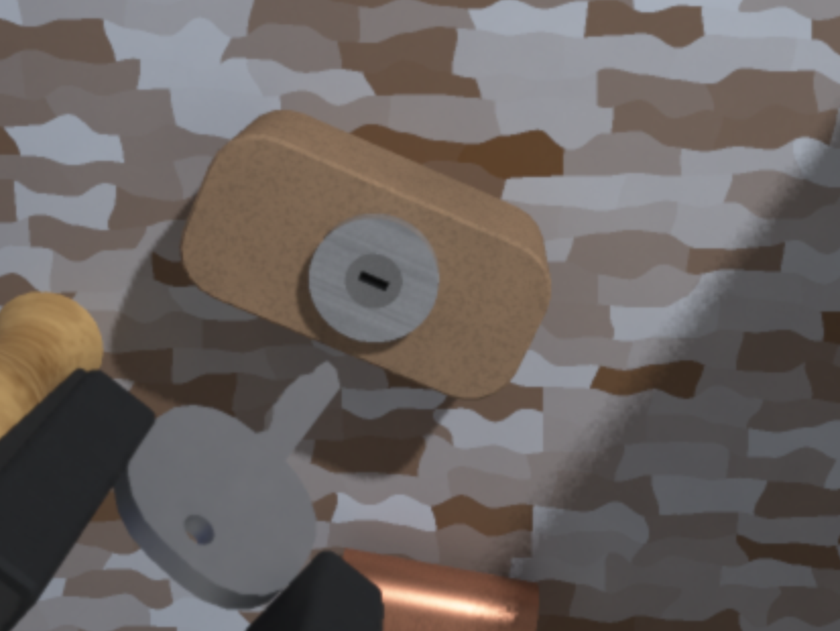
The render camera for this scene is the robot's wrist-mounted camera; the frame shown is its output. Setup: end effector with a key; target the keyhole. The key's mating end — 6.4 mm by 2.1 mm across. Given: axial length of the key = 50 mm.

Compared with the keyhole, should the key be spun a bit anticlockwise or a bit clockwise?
anticlockwise

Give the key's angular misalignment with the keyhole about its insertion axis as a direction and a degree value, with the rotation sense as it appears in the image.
clockwise 18 deg

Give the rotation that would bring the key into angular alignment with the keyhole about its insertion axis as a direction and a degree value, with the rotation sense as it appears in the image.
anticlockwise 18 deg

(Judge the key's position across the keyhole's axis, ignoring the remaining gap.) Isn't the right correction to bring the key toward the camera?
No

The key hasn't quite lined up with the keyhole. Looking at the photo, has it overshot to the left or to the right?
It has overshot to the left.

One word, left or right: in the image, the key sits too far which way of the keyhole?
left

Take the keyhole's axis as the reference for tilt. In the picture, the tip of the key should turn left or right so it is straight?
left

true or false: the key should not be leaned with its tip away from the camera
false
